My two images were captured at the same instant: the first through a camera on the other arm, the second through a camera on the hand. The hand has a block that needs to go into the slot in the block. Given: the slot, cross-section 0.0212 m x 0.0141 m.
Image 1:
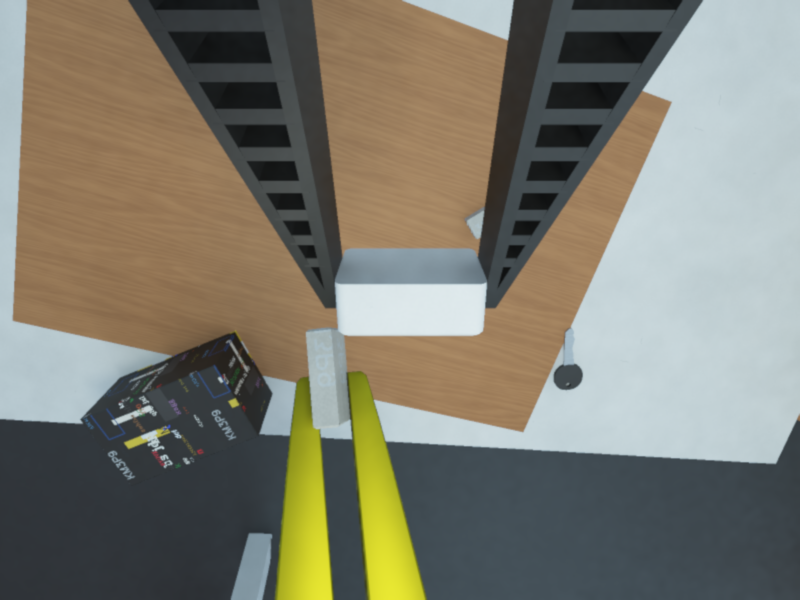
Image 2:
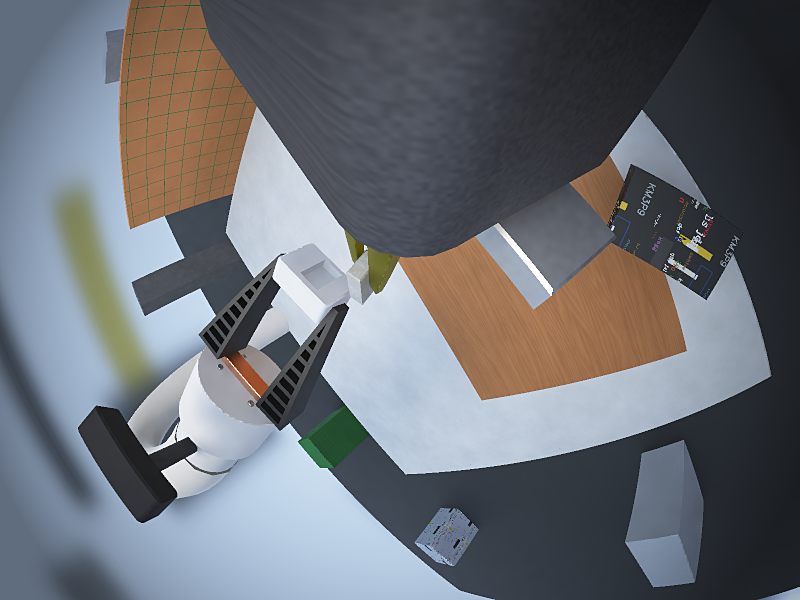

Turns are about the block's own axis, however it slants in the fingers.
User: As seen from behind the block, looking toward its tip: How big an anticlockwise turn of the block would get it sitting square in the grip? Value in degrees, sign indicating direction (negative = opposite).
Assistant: -21.0

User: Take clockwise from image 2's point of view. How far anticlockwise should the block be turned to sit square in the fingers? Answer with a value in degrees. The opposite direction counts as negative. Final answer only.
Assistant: -21.0
